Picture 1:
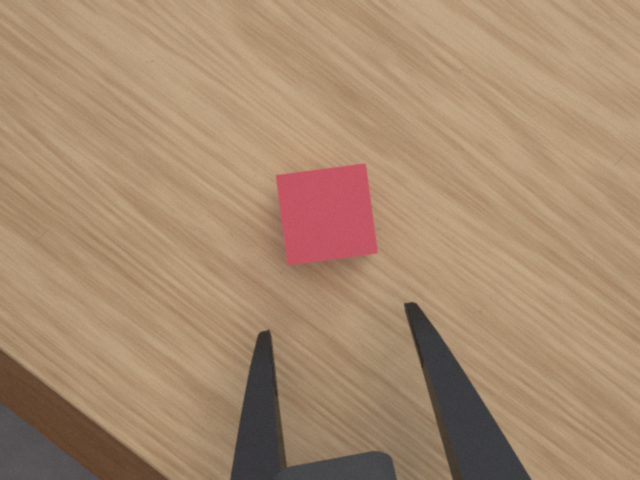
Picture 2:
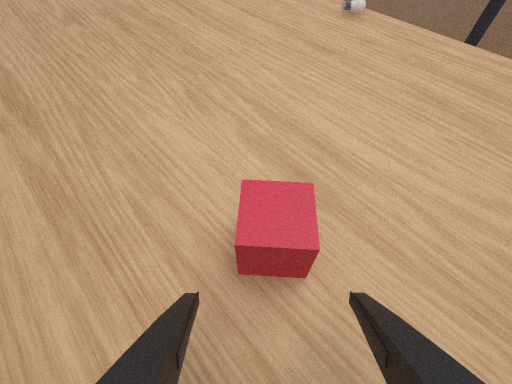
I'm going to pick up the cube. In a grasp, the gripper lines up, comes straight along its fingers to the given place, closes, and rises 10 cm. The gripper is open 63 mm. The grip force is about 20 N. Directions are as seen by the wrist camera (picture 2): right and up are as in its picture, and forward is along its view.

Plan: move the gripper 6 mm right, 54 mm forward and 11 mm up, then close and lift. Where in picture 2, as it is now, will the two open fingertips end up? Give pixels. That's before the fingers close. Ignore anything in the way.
[227, 245] and [328, 245]

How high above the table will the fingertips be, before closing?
19 mm

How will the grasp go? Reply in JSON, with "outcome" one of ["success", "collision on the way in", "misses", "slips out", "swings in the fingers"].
{"outcome": "success"}

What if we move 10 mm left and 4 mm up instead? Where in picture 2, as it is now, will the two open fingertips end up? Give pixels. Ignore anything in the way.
[175, 287] and [325, 287]

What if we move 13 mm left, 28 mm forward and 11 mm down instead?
[186, 296] and [306, 296]

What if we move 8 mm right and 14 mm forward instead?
[221, 285] and [355, 285]

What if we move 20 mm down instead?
[199, 344] and [349, 344]
